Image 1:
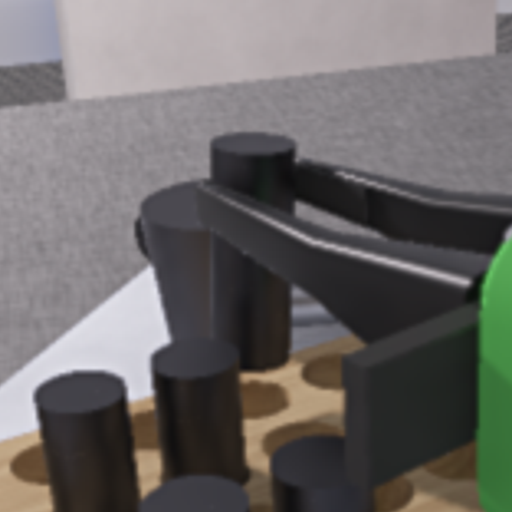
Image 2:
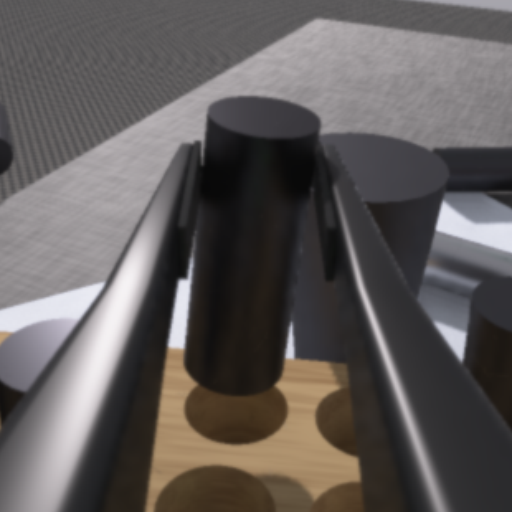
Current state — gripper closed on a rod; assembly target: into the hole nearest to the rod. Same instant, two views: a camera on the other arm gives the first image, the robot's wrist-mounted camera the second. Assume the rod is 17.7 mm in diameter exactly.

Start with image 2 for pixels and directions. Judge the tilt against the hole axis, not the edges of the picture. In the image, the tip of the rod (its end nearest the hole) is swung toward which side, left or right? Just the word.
left
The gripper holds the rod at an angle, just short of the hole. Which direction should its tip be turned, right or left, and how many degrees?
Right, 5 degrees
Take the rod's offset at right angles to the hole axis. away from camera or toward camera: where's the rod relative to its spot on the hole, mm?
toward camera, 2.1 mm
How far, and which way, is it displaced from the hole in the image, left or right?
0.6 mm left
